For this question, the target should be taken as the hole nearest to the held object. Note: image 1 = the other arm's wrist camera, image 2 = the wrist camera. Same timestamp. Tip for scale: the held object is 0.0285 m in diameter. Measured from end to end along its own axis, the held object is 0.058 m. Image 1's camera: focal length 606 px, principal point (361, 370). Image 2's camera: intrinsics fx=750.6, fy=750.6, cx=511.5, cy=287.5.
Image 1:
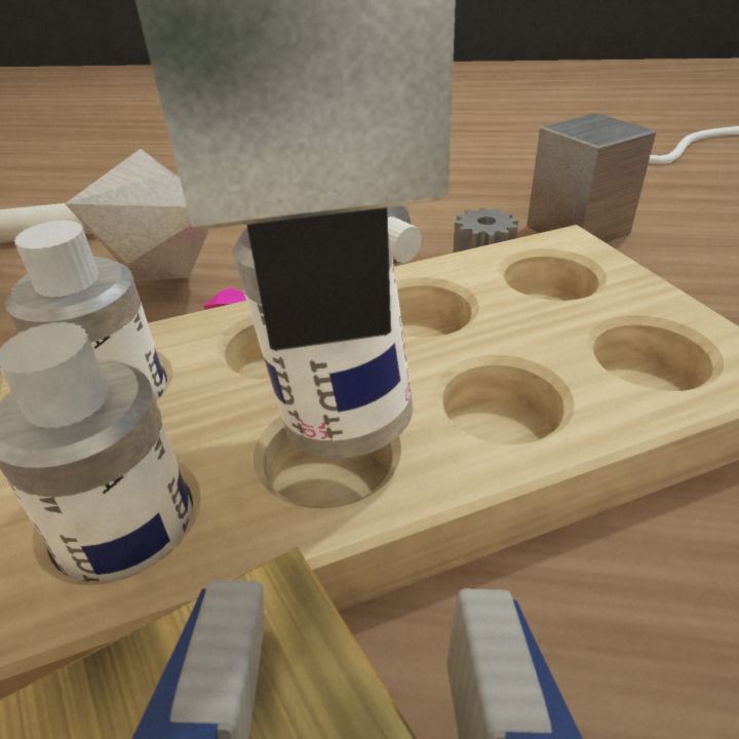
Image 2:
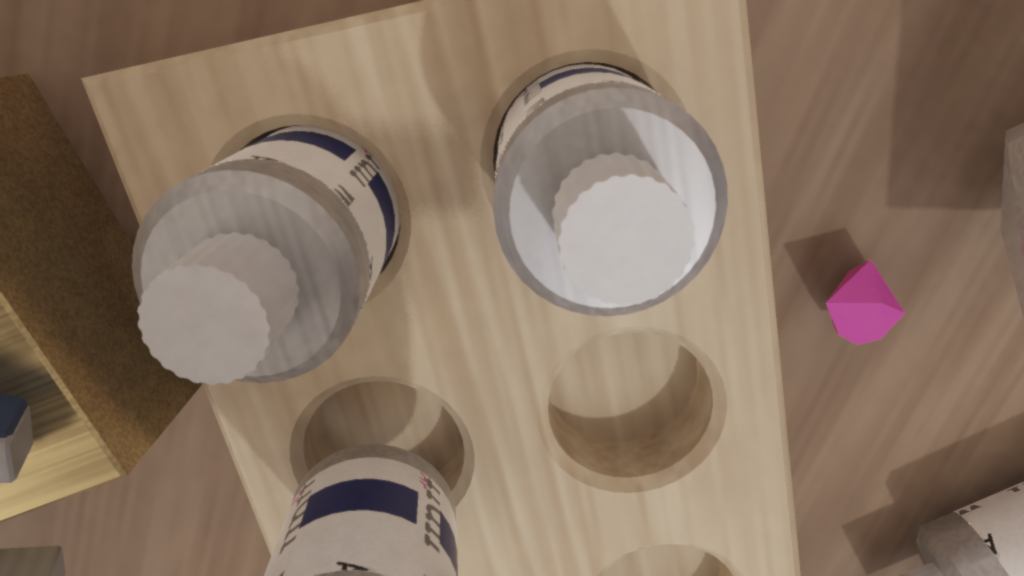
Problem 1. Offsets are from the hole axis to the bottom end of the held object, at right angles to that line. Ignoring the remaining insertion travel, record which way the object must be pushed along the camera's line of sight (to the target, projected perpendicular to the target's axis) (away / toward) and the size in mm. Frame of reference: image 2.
Toward, 5.6 mm

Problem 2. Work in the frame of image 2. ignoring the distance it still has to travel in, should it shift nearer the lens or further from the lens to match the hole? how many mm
nearer the lens, 5.6 mm

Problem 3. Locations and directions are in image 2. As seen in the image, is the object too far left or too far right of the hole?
Too far right

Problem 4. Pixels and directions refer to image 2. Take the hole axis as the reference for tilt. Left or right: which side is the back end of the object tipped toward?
Right

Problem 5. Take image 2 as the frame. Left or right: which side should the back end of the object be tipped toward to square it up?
Left

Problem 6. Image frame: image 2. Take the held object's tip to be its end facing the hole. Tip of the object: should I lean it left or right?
Right.

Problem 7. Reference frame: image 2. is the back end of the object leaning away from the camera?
no
